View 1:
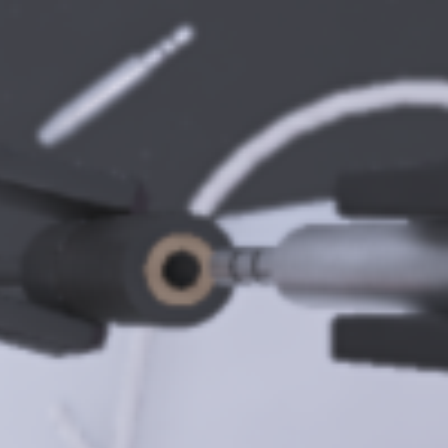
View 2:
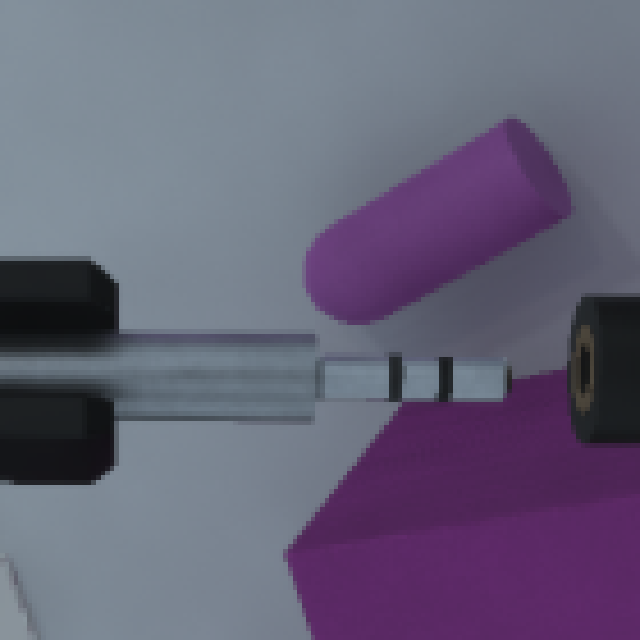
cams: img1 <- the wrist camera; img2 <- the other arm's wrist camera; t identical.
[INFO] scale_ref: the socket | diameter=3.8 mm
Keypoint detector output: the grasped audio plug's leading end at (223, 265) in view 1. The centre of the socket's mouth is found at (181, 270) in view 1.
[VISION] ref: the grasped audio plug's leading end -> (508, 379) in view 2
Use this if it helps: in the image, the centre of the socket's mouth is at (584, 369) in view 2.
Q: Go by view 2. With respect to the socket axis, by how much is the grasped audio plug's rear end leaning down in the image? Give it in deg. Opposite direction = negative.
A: -1
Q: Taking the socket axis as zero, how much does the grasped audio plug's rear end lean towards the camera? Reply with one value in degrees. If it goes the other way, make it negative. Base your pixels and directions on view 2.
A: 0
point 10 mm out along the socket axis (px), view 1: (237, 269)
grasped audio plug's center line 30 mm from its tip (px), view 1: (435, 266)
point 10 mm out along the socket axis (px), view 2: (440, 370)
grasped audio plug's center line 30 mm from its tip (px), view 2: (101, 375)
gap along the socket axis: 5.0 mm
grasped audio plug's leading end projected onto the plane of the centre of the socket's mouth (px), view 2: (580, 379)
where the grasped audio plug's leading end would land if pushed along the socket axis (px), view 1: (196, 266)
